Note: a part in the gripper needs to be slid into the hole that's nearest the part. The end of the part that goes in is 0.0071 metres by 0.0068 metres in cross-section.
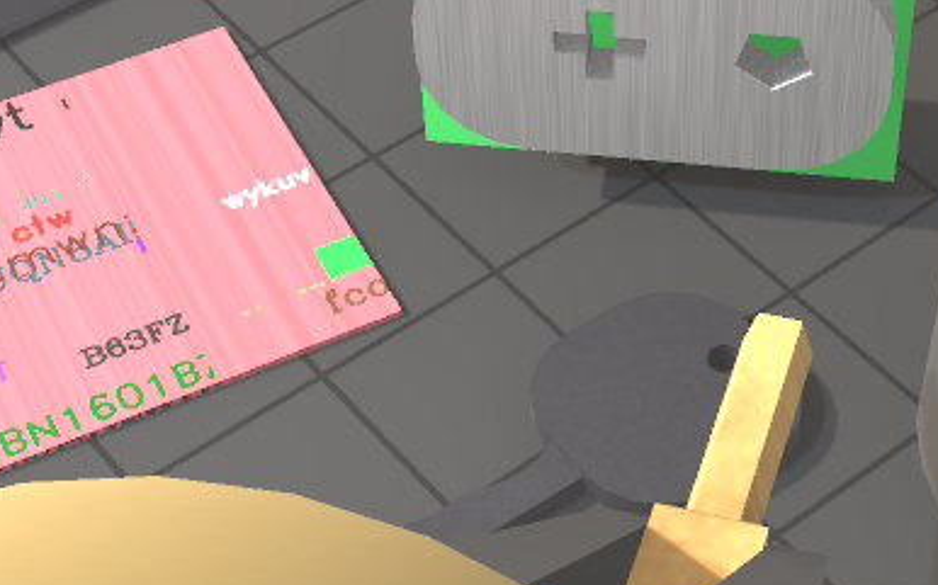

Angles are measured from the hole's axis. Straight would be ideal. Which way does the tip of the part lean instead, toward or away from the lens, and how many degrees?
Away from the lens, 4°
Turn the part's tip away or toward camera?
toward
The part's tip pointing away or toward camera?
away
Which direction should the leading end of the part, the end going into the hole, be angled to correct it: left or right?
left
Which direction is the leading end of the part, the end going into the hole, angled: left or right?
right
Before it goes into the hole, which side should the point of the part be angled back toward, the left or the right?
It should be angled back toward the left.
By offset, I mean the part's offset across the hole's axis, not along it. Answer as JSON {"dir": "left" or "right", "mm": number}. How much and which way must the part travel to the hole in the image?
{"dir": "left", "mm": 3.8}
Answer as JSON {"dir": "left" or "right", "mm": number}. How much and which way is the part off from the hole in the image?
{"dir": "right", "mm": 3.8}
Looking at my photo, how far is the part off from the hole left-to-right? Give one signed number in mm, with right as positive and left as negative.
+3.8 mm
